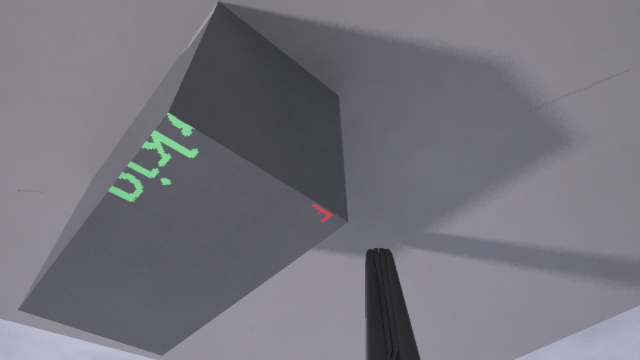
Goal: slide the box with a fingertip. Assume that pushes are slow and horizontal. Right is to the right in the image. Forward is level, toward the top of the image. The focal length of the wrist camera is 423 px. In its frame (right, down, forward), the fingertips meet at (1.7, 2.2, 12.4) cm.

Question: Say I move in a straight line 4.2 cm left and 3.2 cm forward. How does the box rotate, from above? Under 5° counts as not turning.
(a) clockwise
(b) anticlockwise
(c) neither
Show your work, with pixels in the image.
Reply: The push goes from (377, 255) to (216, 174).
In the image, it goes mostly left.
The center of mass is at (187, 196). Projected to the push's height, it's at (197, 164).
The push's line passes through the center of mass.
Pushing left, through the center of mass, slides it with almost no turn.
Answer: c
